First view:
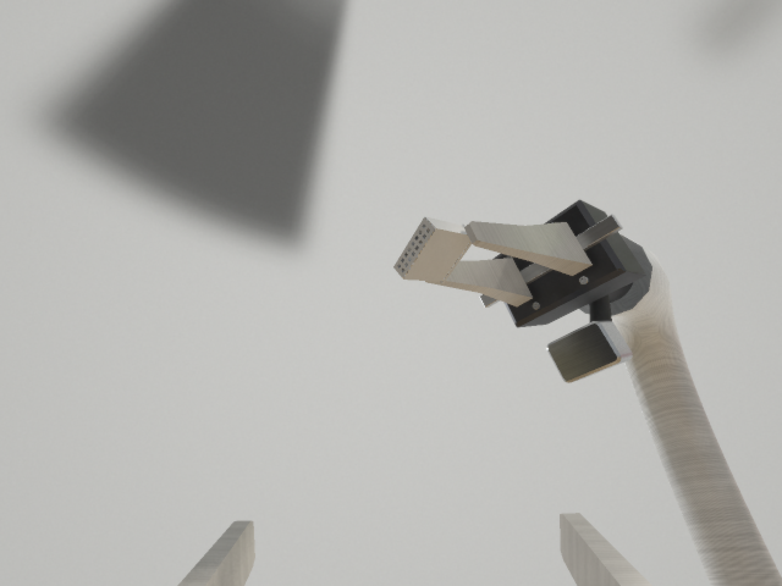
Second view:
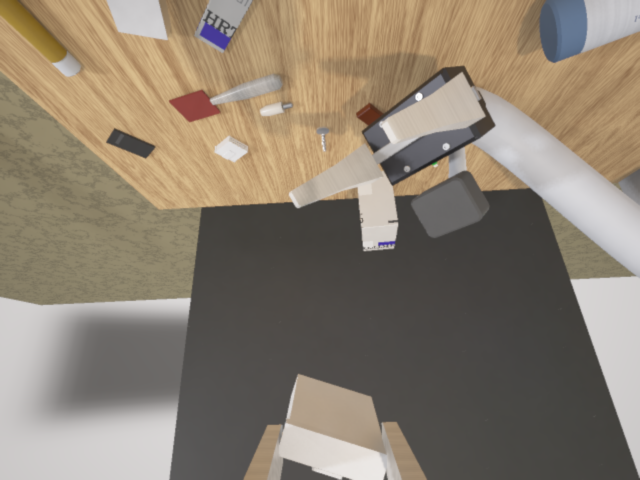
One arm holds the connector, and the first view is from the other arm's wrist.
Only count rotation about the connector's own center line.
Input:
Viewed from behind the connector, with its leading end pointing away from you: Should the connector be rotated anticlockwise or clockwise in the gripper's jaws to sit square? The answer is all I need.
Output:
Anticlockwise
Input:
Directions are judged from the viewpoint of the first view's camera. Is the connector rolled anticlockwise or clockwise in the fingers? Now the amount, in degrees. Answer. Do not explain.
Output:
19 deg anticlockwise
